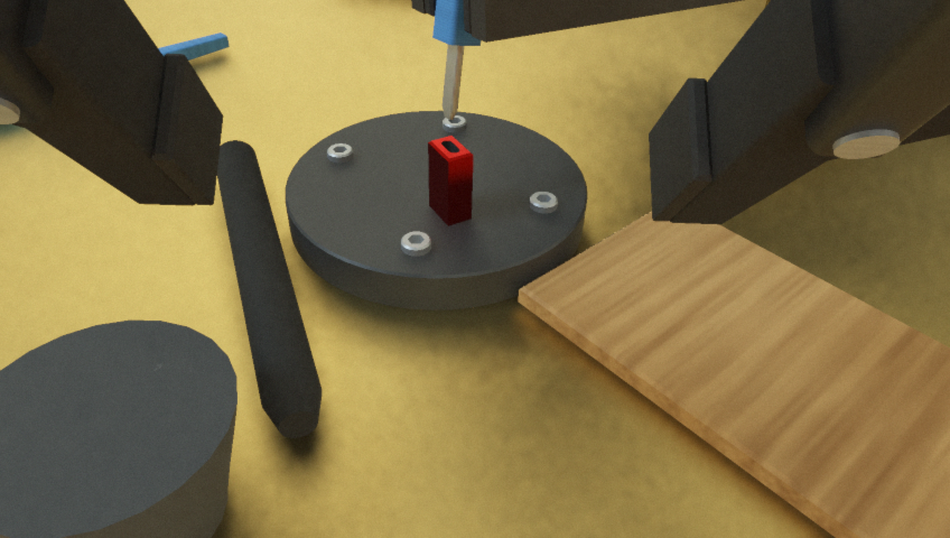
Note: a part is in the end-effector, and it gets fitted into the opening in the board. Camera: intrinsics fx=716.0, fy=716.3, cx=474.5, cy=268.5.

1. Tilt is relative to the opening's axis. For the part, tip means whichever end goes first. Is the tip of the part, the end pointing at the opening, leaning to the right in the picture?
No
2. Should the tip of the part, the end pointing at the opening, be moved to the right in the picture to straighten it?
Yes
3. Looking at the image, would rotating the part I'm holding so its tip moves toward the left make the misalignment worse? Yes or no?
Yes
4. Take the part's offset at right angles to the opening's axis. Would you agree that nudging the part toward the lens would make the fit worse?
No
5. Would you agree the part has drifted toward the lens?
No
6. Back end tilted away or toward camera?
away
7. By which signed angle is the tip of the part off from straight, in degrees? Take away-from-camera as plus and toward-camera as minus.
-13.0°
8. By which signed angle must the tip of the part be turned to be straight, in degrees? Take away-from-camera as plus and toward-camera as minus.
+13.0°
